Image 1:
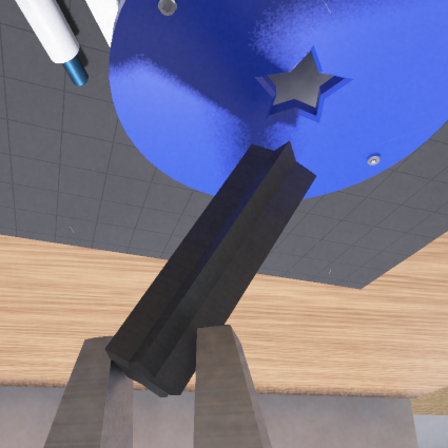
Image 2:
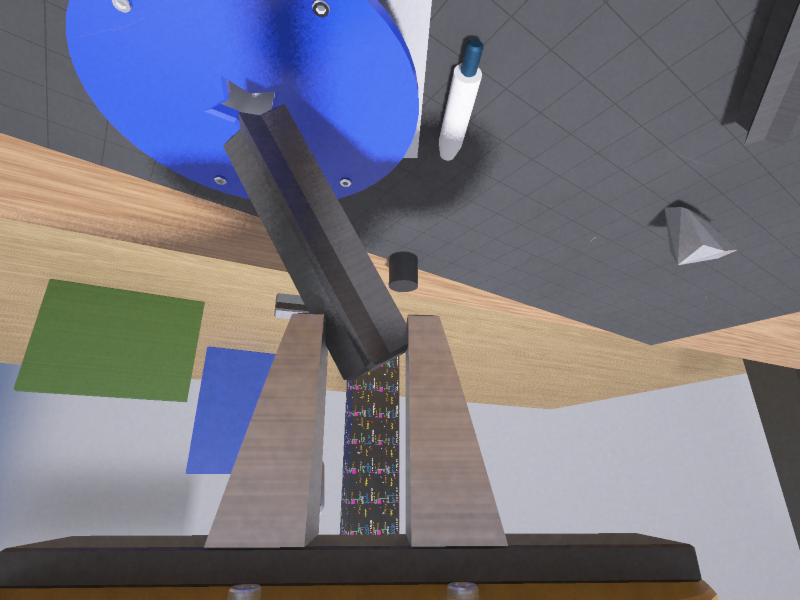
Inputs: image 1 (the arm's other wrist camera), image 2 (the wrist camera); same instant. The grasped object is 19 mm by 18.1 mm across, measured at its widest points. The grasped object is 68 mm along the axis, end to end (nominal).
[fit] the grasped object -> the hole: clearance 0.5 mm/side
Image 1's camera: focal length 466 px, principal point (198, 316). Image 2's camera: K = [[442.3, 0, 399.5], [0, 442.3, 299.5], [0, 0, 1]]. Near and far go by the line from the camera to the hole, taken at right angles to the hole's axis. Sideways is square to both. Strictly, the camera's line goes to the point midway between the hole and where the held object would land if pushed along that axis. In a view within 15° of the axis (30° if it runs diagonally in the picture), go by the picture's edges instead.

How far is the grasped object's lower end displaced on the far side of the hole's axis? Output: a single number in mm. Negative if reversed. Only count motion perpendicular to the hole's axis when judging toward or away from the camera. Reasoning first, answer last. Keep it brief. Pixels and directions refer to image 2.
Image 2: tip at (257, 127), hole at (249, 112)
Image 1: tip at (283, 165), hole at (300, 91)
Let g be the gap along the axis, d the offset away from image 2's camera, and s the offset to the right in image 2
s ≈ 2.7 mm
In image 2 it looks 3.0 mm out along the axis: 0.74 g + 0.68 d - 0.01 s = 3.0
In image 1 it looks 16.6 mm out along the axis: 0.69 g - 0.68 d - 0.27 s = 16.6
Solving: g = 14.2 mm, d = -11.0 mm
So: -11.0
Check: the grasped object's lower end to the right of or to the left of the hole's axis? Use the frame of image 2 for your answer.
Right
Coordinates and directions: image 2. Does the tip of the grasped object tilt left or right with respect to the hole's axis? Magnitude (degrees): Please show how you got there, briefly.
Tip at (257, 127)
50 mm back along its center line: (347, 295)
If it were straight, that would be at (229, 309)
The difference has a component of 115.4 px right
At about 4.5 px/mm, that's 115.4 / 4.5 = 25.6 mm
Its tail end leans asin(25.6 / 50) = 31° that way, so its tip points left
So: Left, 31 degrees
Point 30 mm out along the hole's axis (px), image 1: (311, 188)
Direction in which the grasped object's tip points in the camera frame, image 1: [0.51, -0.79, 0.34]
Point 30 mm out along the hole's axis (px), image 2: (234, 199)
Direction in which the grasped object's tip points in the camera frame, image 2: [-0.48, -0.86, 0.16]
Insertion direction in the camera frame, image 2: [0.00, -0.93, 0.38]
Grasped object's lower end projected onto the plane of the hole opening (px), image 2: (264, 86)
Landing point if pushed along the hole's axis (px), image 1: (279, 123)
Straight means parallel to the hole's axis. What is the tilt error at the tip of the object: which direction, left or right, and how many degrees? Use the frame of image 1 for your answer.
Right, 29°
